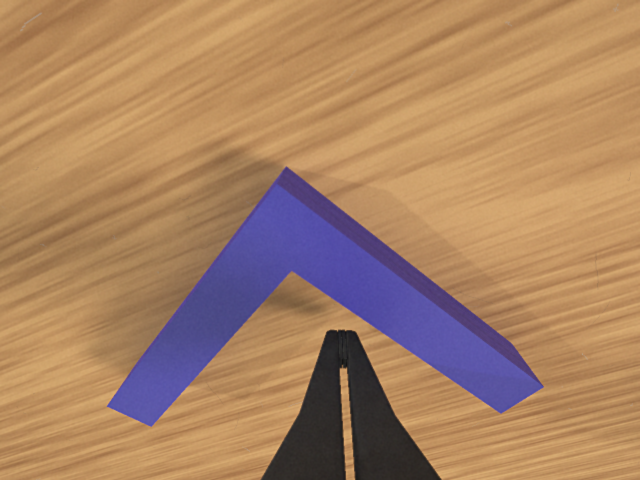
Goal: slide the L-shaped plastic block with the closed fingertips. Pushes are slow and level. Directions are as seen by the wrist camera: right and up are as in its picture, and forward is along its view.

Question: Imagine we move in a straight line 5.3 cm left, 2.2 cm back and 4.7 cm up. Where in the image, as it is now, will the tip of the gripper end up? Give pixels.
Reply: (205, 226)

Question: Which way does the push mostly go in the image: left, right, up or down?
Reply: left

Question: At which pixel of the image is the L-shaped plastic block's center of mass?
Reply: (309, 311)

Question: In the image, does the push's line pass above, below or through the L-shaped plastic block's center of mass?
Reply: Through it

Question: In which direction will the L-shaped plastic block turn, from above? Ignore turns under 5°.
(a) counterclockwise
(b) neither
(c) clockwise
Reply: b

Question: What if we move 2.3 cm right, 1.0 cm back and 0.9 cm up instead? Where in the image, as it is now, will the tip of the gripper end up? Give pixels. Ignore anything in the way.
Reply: (396, 319)

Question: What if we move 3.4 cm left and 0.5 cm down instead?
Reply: (265, 345)
